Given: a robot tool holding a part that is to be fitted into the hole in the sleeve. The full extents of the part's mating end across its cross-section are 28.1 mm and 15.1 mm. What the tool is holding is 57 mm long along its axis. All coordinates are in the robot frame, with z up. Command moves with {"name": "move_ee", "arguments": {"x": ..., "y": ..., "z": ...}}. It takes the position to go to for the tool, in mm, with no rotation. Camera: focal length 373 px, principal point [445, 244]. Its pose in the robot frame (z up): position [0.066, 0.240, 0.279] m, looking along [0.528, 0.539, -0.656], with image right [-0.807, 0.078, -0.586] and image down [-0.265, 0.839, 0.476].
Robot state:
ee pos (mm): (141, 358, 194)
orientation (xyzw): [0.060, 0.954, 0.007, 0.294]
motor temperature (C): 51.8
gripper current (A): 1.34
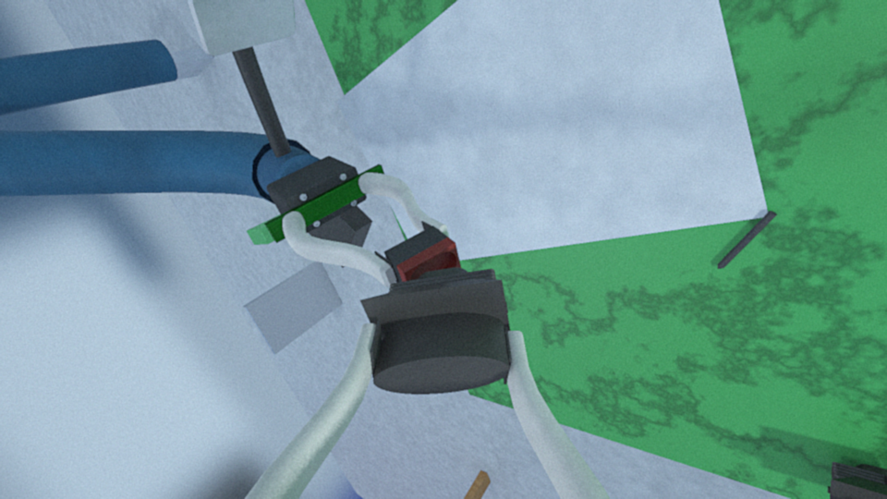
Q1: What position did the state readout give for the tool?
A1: (141, 358, 194)

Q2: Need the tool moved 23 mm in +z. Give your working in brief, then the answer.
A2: Now at (141, 358, 194)
Move by (0, 0, 23)
x: 141 + 0 = 141
y: 358 + 0 = 358
z: 194 + 23 = 217
Answer: {"name": "move_ee", "arguments": {"x": 141, "y": 358, "z": 217}}

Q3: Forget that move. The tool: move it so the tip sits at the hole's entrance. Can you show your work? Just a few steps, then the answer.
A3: Now at (141, 358, 194)
Move by (9, 0, -4)
x: 141 + 9 = 150
y: 358 + 0 = 358
z: 194 - 4 = 190
Answer: {"name": "move_ee", "arguments": {"x": 150, "y": 358, "z": 190}}
